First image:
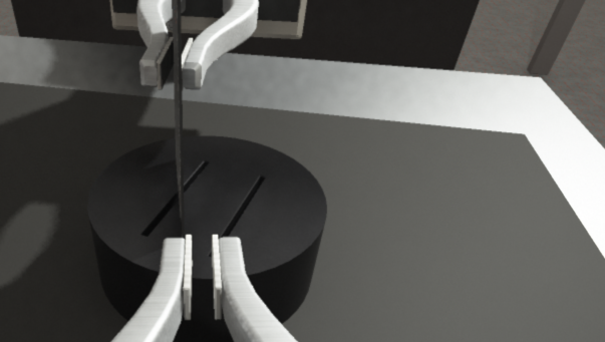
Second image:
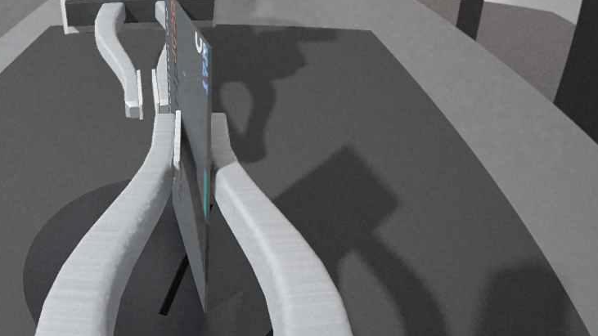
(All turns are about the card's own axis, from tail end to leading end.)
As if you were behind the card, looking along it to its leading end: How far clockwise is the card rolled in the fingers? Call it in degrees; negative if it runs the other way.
-12

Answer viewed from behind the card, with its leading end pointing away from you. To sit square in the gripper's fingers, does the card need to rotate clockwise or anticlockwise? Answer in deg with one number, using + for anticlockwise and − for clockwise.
-12

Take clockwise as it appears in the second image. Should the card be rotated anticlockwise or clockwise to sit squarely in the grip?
clockwise

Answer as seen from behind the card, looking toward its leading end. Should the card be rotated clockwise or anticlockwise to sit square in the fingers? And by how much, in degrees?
clockwise, 12°
